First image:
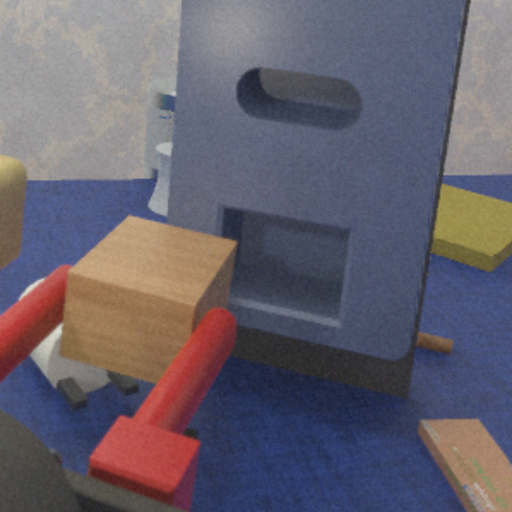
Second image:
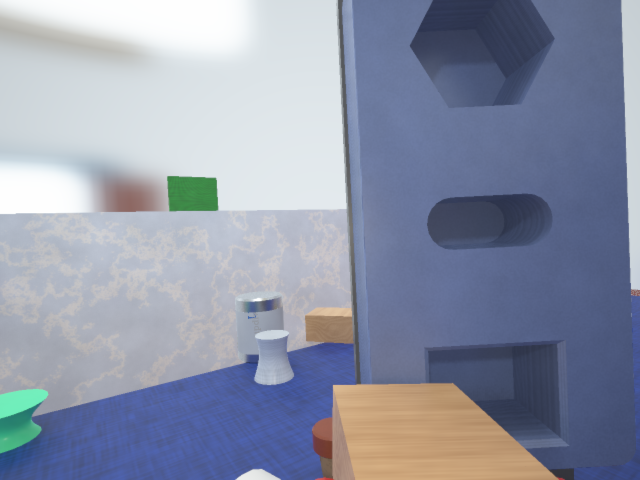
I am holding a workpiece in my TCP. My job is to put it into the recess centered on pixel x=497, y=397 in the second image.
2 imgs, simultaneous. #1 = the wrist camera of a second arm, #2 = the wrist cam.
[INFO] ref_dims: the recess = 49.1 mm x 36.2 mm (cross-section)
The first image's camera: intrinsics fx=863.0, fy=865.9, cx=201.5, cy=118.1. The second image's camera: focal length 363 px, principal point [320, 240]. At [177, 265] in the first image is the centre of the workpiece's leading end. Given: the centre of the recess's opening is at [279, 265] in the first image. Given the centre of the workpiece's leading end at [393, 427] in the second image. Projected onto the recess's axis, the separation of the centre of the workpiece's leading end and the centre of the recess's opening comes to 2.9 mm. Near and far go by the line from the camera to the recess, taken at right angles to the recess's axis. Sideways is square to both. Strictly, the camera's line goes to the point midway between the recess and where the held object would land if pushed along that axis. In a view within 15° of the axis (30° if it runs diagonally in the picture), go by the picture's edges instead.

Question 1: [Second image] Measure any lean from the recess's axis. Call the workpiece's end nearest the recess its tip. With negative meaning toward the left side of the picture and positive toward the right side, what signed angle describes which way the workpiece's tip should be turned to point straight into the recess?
+3°
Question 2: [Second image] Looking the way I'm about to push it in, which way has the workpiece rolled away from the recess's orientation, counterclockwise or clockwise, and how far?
Clockwise, 3°.
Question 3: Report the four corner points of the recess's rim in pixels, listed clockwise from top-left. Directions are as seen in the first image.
[222, 209], [349, 233], [337, 322], [214, 295]
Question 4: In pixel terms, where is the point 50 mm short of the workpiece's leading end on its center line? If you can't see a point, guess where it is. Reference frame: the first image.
[134, 319]
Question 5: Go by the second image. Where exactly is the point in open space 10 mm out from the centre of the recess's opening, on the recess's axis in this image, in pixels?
[511, 410]
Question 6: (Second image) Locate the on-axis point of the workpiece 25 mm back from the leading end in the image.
[414, 469]
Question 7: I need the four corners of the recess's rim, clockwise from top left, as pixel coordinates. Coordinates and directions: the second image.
[429, 352], [560, 345], [564, 441], [434, 448]
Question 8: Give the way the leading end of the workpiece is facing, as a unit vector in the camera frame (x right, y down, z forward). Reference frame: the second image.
[-0.06, 0.01, 1.00]
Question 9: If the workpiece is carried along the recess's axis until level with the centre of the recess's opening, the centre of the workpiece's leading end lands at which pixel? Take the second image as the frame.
[391, 423]
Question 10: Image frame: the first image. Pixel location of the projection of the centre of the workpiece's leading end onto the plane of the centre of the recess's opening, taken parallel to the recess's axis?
[179, 262]
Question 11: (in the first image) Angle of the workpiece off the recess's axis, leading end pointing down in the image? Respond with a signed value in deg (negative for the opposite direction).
1
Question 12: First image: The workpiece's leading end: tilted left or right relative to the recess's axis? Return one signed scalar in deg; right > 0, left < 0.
-3
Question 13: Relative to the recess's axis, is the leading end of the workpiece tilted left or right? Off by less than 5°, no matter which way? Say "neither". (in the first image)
neither
